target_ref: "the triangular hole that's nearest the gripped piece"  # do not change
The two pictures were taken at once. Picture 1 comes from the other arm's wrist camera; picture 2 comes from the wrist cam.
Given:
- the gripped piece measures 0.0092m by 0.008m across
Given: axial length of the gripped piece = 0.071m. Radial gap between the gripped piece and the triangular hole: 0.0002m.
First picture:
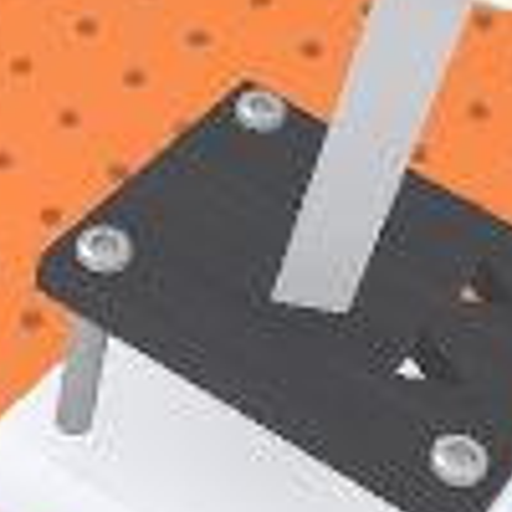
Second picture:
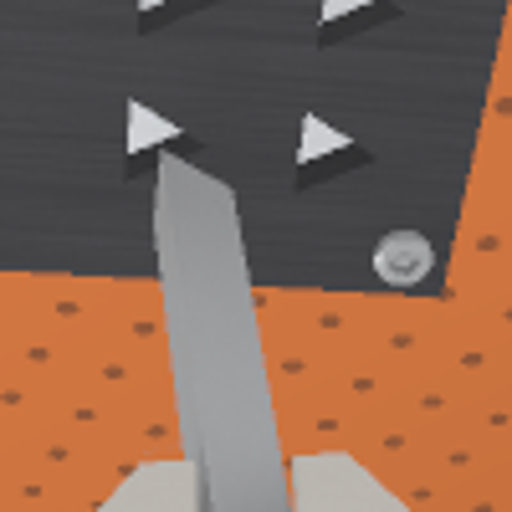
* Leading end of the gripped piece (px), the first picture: [308, 291]
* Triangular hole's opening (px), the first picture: [292, 284]
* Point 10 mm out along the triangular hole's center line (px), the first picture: [311, 223]
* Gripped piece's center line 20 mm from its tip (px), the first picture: [353, 170]
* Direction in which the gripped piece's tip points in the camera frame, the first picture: [-0.19, 0.57, 0.80]
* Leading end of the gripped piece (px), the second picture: [182, 185]
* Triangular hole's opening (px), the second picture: [154, 143]
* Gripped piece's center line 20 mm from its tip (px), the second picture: [199, 301]
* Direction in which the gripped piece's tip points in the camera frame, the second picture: [-0.09, -0.69, 0.72]
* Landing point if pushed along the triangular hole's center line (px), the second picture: [181, 170]
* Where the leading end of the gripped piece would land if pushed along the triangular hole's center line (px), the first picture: [302, 310]
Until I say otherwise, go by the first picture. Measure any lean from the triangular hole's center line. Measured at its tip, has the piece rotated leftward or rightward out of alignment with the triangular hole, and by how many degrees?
Leftward, 2°
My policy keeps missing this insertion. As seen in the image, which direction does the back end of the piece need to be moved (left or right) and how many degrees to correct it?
Left, 2 degrees
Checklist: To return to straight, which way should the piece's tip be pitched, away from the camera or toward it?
The tip should be pitched 4° toward the camera.
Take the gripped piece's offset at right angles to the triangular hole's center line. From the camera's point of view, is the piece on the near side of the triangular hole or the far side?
The near side.
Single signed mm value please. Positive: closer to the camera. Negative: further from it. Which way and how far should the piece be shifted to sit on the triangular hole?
-3.8
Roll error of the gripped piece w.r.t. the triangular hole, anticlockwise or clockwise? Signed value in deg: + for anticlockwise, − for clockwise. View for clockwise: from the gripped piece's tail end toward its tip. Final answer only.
0
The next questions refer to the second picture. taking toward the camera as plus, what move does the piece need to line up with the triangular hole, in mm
+3.4 mm
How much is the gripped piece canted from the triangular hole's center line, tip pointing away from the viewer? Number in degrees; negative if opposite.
-3
